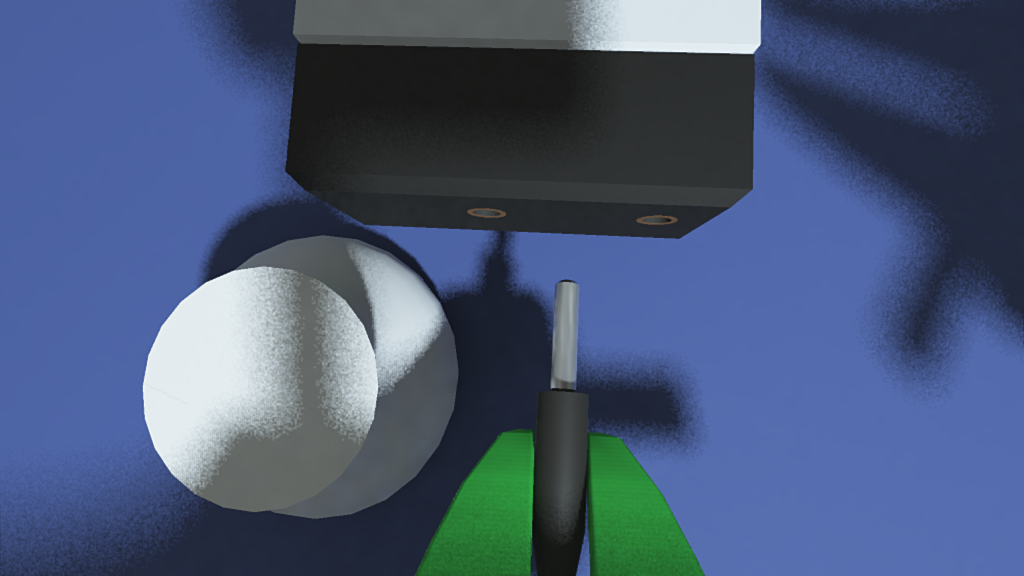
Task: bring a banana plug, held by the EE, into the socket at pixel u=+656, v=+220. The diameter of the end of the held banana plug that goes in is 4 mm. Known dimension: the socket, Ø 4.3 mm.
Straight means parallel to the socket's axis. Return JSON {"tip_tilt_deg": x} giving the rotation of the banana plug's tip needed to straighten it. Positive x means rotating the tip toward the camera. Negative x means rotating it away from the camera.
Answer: {"tip_tilt_deg": 11.2}
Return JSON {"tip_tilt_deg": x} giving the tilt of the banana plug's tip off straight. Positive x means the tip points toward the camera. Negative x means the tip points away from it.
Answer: {"tip_tilt_deg": -11.2}
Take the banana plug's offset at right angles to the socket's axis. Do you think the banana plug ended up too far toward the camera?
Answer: No
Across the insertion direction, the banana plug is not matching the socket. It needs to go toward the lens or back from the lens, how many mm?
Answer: Toward the lens, 5 mm.
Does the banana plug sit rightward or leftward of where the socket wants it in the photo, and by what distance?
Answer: Leftward, 13 mm
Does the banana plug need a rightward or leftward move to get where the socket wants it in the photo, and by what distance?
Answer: Rightward, 13 mm
